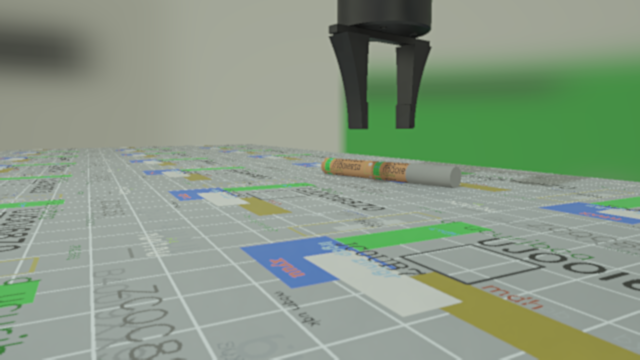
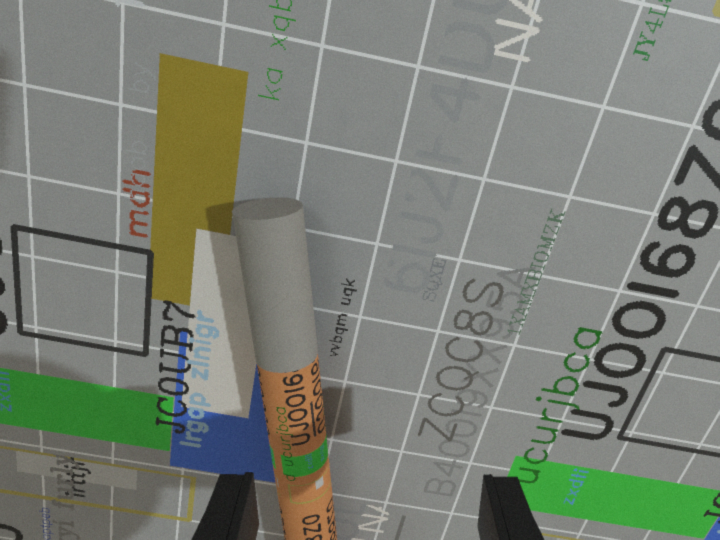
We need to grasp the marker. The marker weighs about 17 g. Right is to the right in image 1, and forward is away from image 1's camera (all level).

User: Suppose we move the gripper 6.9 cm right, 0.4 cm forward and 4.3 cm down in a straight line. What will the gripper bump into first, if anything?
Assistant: The marker
